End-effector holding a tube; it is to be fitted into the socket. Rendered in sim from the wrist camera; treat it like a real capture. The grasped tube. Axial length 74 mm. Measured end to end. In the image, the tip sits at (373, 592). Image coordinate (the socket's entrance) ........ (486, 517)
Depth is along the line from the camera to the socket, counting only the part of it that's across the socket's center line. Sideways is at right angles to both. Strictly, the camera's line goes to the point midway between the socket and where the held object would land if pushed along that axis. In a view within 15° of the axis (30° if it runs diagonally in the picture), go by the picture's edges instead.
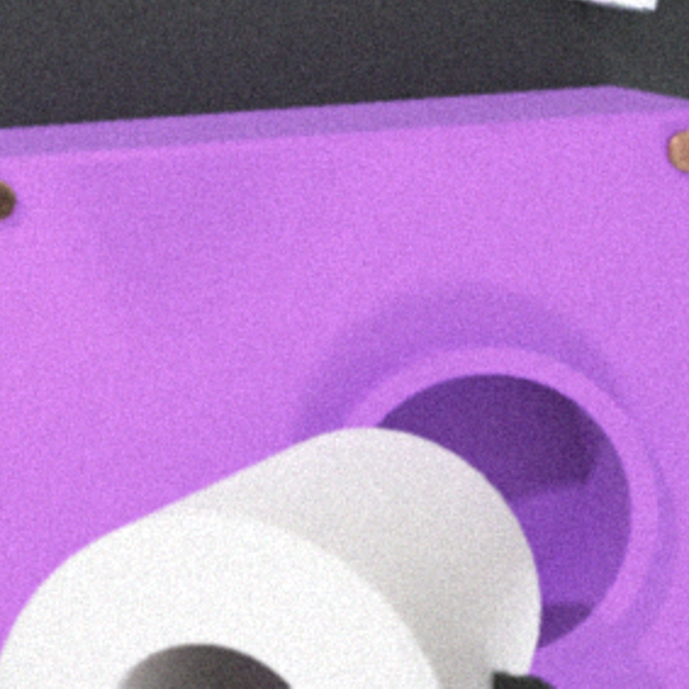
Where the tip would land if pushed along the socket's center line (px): (347, 533)
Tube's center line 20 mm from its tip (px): (341, 627)
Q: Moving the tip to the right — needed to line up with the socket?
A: Yes
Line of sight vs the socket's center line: 22.5 deg
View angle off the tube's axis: 15.0 deg
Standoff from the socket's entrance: 21.4 mm
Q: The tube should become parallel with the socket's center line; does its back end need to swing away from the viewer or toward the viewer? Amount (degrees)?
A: 18.3 deg away
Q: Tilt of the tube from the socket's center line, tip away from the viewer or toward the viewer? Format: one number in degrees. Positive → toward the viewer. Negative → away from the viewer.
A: -18.3
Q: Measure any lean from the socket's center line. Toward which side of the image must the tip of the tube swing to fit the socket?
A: Left
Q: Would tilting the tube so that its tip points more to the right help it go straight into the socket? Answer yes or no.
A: no
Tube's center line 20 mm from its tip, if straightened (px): (404, 660)
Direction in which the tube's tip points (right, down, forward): [0.32, 0.09, 0.94]
